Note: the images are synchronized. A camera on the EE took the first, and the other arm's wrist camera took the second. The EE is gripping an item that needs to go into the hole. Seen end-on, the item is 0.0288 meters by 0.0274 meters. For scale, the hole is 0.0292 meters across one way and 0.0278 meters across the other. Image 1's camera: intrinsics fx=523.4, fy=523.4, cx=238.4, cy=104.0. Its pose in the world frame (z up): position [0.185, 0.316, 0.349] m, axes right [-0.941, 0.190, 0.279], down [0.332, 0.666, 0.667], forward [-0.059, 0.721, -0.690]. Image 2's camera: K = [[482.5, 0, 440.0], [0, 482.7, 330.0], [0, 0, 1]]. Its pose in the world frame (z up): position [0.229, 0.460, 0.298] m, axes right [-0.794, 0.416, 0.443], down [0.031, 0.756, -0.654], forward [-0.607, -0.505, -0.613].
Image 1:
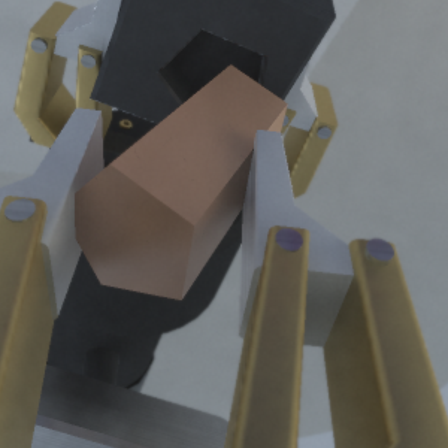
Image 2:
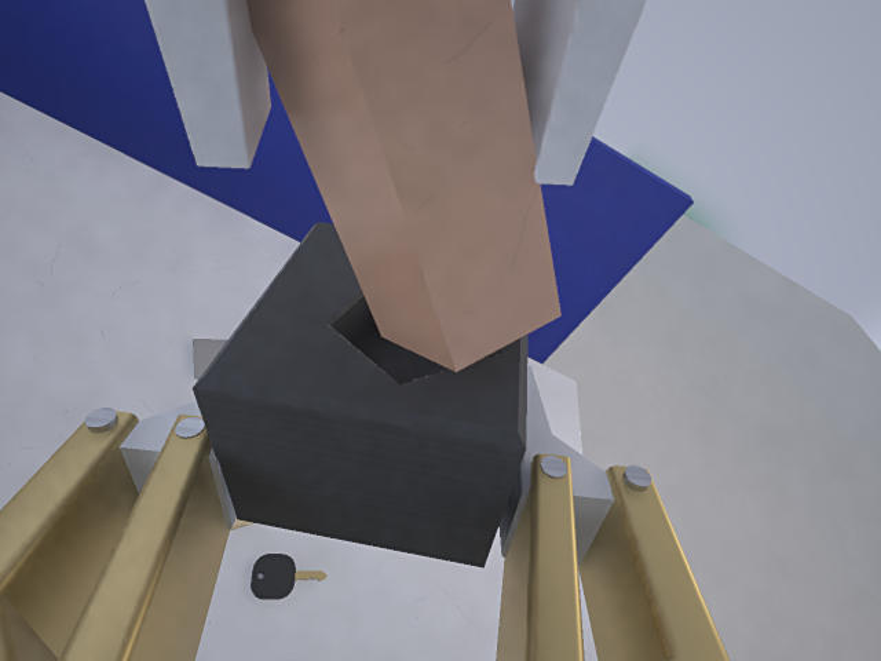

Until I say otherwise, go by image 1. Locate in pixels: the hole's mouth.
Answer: [215, 80]

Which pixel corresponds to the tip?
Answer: [237, 118]

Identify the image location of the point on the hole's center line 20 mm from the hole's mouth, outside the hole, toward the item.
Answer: [208, 126]

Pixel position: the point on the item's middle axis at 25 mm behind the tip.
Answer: [197, 162]

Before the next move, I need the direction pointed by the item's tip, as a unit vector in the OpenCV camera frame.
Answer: [0.37, -0.38, 0.85]

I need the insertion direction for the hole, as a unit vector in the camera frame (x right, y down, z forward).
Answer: [0.05, -0.58, 0.81]

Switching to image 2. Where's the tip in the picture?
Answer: [470, 309]

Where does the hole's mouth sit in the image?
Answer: [417, 319]

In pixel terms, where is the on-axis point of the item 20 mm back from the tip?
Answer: [437, 193]

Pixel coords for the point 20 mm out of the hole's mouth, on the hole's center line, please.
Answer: [426, 218]

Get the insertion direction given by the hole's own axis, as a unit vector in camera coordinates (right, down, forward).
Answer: [-0.10, 0.76, 0.64]

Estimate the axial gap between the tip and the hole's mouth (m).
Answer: 0.0071

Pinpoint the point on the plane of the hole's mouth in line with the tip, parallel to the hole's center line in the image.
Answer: [464, 342]

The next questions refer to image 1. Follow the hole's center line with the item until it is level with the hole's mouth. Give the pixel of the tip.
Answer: [239, 102]

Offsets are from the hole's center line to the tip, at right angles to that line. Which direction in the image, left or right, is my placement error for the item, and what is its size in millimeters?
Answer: Right, 7.3 mm

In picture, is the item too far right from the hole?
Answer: Yes

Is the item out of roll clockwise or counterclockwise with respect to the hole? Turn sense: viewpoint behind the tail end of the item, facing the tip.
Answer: clockwise

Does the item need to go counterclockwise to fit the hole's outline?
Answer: Yes

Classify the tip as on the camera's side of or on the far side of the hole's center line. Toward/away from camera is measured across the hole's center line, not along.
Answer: far side

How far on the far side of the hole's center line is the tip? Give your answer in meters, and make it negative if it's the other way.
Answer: 0.0064

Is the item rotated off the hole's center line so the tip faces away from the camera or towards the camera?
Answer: away

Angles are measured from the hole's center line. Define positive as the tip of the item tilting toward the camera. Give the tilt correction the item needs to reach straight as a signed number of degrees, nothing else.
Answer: 9.3

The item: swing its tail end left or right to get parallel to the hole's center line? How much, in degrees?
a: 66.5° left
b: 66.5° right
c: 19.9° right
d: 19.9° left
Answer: c

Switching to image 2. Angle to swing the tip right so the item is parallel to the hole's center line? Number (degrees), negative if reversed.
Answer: -21.5
